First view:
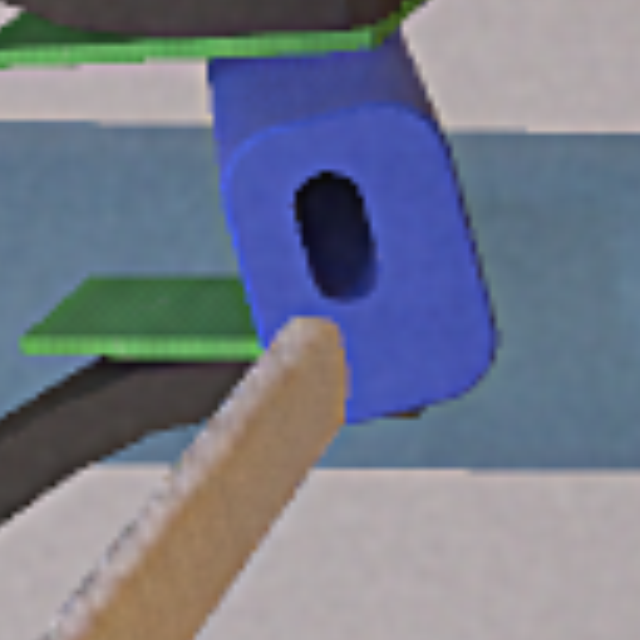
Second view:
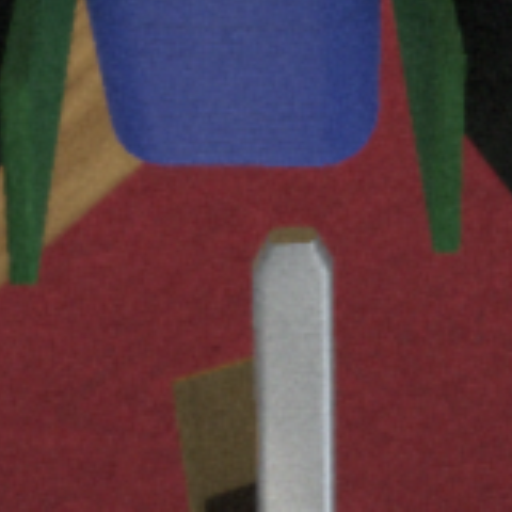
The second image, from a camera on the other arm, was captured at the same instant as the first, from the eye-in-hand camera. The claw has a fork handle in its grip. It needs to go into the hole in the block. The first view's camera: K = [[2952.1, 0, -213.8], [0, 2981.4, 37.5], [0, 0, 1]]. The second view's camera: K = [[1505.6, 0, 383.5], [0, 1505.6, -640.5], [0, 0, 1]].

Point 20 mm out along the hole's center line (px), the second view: (283, 175)
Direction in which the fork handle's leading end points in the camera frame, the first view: [0.44, -0.29, 0.85]
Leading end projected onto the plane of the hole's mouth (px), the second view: (284, 105)
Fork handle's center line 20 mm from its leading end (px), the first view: (239, 476)
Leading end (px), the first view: (330, 353)
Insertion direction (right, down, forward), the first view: [0.11, -0.22, 0.97]
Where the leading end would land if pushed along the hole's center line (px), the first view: (305, 234)
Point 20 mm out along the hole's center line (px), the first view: (356, 317)
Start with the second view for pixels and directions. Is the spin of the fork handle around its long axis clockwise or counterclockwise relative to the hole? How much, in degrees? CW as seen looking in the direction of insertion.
4 deg clockwise
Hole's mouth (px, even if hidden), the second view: (276, 80)
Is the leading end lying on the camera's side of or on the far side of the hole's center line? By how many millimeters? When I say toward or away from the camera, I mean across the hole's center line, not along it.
2.4 mm to the camera's side
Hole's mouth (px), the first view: (337, 237)
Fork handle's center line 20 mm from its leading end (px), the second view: (294, 377)
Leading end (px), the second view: (292, 235)
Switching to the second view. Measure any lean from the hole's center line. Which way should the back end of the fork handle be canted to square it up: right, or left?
It should be canted right.
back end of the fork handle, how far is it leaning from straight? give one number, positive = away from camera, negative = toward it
-21°
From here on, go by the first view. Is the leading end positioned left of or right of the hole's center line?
Left
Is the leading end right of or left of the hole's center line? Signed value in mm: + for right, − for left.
-2.3
